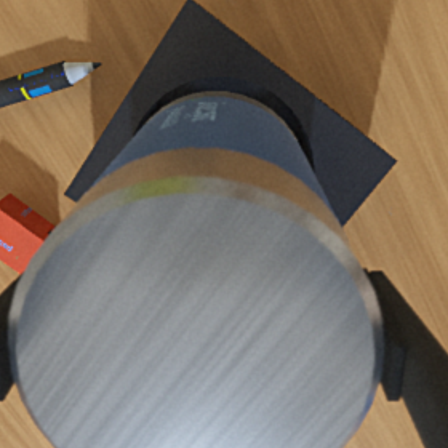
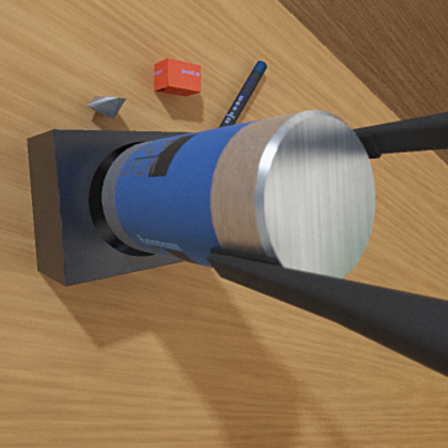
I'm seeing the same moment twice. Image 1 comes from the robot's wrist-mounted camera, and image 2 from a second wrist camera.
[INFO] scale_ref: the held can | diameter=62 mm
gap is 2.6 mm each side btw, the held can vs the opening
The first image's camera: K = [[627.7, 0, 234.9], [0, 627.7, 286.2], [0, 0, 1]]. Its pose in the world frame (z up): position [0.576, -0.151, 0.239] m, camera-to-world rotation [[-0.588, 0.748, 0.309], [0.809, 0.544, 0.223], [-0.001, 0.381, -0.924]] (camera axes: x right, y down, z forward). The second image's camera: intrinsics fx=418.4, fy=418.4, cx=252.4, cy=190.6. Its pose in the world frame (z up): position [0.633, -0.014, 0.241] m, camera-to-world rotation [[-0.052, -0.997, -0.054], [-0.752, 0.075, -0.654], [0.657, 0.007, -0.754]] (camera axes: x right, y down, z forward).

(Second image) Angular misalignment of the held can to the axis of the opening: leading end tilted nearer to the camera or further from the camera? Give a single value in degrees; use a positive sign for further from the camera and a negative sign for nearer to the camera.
0
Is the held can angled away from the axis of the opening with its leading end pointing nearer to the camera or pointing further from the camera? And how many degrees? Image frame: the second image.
0°
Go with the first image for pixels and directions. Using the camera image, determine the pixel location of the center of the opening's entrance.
x=220, y=174
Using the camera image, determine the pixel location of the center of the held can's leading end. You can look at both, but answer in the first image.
x=216, y=183
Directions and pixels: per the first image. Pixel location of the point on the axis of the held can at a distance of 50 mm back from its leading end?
x=211, y=227
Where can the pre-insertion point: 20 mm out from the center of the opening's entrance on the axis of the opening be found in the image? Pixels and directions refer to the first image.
x=219, y=188
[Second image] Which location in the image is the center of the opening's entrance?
x=146, y=199
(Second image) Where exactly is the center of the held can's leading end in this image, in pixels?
x=154, y=196
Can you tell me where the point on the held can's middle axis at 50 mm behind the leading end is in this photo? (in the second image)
x=204, y=197
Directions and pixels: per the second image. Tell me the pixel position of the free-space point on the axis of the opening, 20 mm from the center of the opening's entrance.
x=163, y=199
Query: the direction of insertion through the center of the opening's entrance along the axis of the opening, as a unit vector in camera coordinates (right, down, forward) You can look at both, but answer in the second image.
[-0.66, -0.01, 0.75]
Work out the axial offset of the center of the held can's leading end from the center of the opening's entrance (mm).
9.5 mm
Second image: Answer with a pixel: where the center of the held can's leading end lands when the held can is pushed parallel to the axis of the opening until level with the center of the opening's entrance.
x=147, y=196
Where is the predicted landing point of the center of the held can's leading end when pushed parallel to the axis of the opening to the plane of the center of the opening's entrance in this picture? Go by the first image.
x=217, y=177
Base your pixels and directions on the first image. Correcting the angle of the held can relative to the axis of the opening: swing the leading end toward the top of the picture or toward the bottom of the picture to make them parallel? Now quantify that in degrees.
down, 1°
